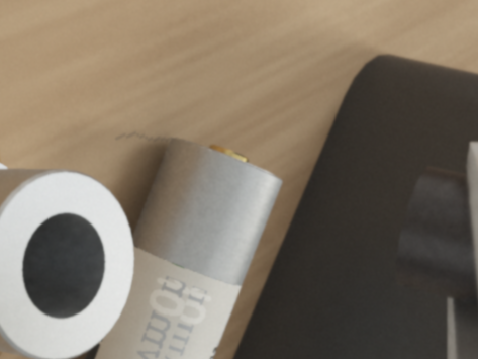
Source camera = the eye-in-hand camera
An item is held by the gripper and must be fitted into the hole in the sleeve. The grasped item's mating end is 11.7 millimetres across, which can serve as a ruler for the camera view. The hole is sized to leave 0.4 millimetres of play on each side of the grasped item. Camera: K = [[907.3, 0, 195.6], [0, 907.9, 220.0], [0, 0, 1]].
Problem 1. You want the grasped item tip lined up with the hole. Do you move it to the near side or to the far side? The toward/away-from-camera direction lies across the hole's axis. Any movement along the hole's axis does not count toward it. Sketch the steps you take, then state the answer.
Tip at (415, 225), hole at (65, 265)
Gap along the axis ≈ 39.0 mm
Pushed straight in, it lands at (136, 211)
Its miss has a component of 65.4 px to the far side
Scale that way ≈ 6.21 px/mm
Offset = 65.4 / 6.21 = 10.5 mm
=> Near side
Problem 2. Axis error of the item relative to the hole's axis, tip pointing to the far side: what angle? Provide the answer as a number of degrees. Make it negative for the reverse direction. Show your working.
If it were straight, the item would be seen about 61° from end-on
It's seen about 80° from end-on
Its back end leans 80 - 61 = 19° to the far side, so its tip points to the near side
=> -19
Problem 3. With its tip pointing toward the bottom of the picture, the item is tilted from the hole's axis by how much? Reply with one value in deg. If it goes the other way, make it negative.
-10
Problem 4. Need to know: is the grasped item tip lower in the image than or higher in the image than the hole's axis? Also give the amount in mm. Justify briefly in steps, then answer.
Tip at (415, 225), hole at (65, 265)
Gap along the axis ≈ 39.0 mm
Pushed straight in, it lands at (136, 211)
Its miss has a component of 60.3 px toward the top of the picture
Scale that way ≈ 8.26 px/mm
Offset = 60.3 / 8.26 = 7.3 mm
=> Higher, 7.3 mm
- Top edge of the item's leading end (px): (430, 166)
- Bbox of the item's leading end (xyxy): [395, 166, 433, 284]
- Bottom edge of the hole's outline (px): (60, 318)
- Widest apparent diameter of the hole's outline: 107 px
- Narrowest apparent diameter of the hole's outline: 83 px
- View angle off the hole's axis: 39°
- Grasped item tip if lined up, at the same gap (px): (349, 300)
